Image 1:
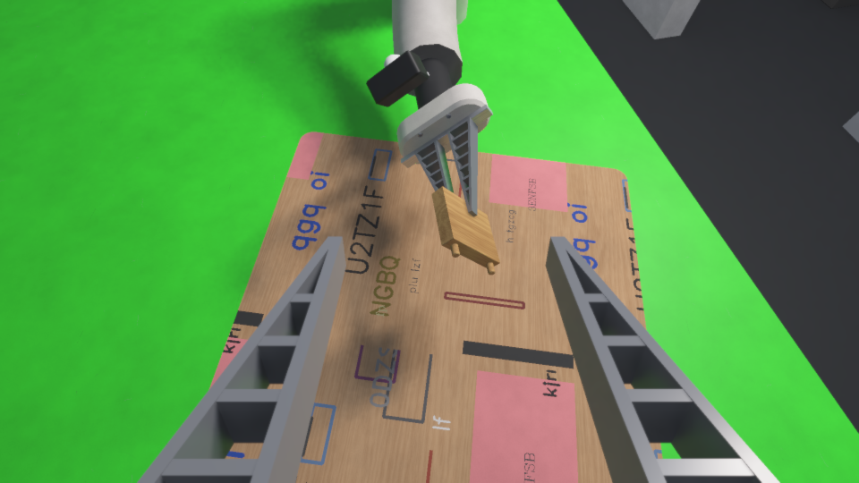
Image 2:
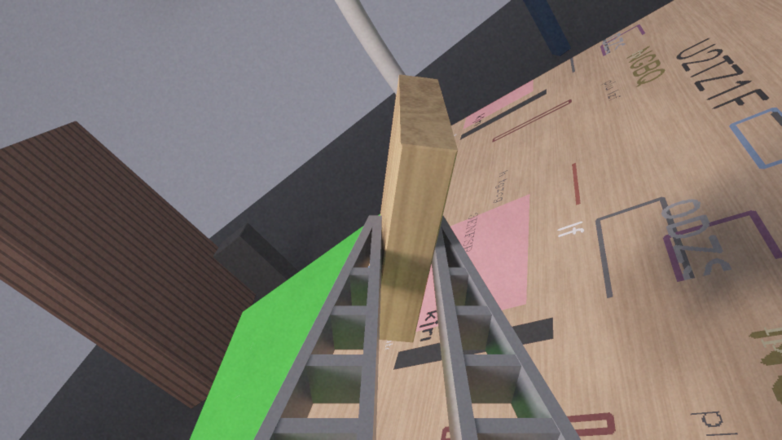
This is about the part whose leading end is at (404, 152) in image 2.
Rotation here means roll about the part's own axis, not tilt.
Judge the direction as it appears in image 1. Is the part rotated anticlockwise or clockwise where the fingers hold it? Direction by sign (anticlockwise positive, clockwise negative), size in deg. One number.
7.2
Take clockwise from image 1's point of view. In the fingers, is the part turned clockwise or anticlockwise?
anticlockwise
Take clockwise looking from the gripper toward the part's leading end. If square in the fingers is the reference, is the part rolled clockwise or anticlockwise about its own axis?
clockwise
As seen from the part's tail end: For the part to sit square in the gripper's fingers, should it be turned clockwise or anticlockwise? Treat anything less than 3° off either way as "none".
anticlockwise
